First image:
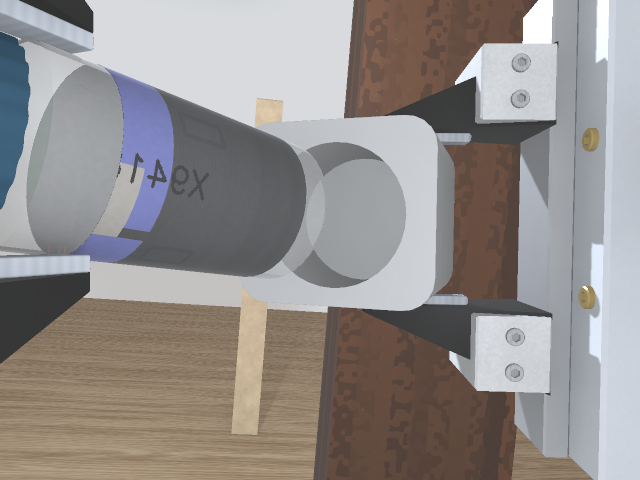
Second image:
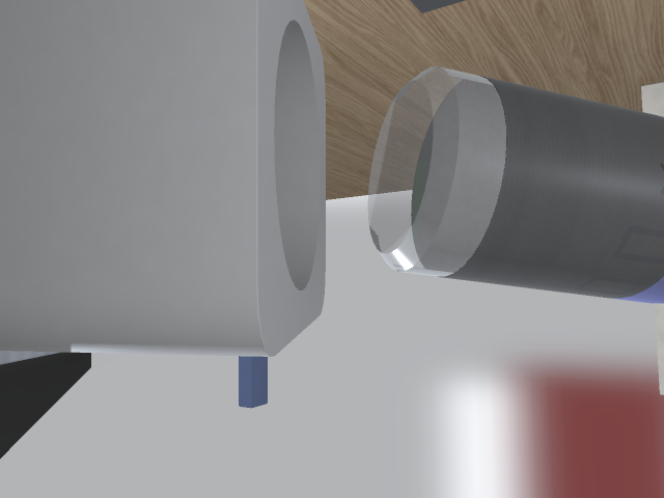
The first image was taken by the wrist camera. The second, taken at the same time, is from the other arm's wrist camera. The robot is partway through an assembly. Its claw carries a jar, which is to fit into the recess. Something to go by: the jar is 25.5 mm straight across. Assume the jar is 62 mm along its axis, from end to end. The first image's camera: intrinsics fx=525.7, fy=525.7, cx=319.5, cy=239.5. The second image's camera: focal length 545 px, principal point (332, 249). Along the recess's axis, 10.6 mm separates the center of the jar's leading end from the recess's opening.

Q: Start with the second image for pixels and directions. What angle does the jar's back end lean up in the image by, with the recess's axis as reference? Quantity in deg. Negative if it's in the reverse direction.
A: -10

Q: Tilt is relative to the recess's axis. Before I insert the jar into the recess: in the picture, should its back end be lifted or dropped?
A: Lifted

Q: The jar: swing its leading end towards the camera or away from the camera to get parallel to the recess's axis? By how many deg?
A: 19 degrees away

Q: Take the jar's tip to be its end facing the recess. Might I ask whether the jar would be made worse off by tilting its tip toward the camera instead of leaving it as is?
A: Yes

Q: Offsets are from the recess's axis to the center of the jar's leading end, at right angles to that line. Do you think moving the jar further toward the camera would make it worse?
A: No

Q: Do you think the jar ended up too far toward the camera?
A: No

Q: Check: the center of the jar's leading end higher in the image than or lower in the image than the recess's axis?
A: Lower

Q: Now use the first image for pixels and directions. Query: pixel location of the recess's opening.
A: (333, 215)

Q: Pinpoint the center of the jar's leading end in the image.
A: (280, 212)

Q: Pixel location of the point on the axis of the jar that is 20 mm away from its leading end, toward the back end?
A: (194, 190)

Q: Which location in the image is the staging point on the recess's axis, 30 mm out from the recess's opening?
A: (272, 206)

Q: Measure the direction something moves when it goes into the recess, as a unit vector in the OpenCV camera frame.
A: [0.33, 0.00, 0.94]

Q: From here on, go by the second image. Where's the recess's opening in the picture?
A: (302, 160)

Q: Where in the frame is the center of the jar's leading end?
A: (395, 168)

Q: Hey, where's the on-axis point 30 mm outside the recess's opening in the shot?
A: (576, 155)

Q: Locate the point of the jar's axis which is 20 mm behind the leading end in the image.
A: (535, 192)

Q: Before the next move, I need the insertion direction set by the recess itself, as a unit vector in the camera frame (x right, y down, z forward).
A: [-0.99, 0.00, 0.11]

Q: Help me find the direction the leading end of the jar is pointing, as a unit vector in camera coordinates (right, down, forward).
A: [-0.96, -0.13, -0.24]

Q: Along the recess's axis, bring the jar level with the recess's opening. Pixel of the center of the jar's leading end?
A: (311, 169)

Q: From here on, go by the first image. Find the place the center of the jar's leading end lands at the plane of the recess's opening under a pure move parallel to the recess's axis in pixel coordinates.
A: (300, 214)

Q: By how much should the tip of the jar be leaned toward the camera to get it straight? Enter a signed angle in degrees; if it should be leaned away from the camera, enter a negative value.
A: -21°
